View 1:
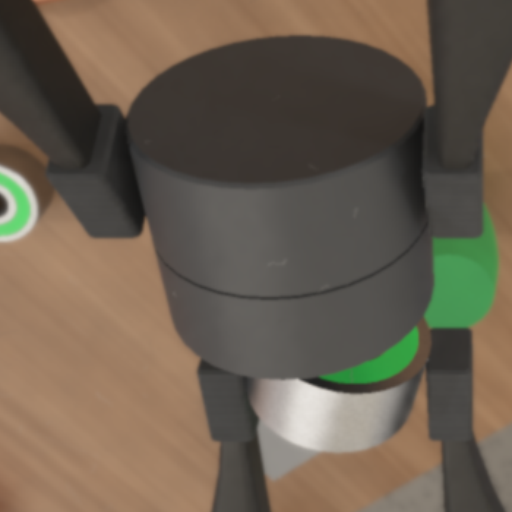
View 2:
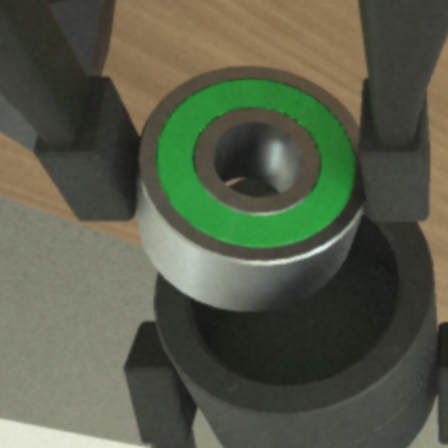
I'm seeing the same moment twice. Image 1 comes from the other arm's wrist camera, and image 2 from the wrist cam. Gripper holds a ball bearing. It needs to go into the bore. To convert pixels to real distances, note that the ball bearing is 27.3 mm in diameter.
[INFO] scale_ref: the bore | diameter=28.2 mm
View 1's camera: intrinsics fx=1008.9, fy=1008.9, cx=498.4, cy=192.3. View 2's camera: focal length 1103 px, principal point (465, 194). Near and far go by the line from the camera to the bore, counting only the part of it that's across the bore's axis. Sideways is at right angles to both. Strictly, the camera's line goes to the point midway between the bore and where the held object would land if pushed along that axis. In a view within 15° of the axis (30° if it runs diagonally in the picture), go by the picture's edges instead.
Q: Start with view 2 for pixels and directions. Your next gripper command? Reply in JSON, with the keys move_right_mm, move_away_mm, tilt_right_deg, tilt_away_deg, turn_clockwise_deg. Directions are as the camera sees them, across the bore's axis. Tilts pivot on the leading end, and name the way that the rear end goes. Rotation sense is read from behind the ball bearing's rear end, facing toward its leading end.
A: {"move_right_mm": 2.9, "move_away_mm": -5.2, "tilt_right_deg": -13, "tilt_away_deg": 6, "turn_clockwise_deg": 0}
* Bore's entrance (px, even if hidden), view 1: (304, 286)
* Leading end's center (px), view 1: (345, 328)
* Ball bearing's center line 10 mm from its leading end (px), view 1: (334, 372)
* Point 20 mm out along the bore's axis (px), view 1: (318, 383)
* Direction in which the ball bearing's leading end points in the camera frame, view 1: [0.26, -0.80, -0.55]
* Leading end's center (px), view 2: (248, 212)
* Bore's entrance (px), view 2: (294, 282)
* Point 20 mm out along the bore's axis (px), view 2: (271, 205)
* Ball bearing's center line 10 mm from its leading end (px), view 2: (255, 173)
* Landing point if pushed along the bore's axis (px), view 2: (263, 256)
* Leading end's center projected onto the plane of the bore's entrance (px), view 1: (339, 269)

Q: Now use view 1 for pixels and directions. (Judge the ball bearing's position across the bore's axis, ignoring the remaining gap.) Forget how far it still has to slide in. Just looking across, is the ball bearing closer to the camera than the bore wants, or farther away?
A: farther away
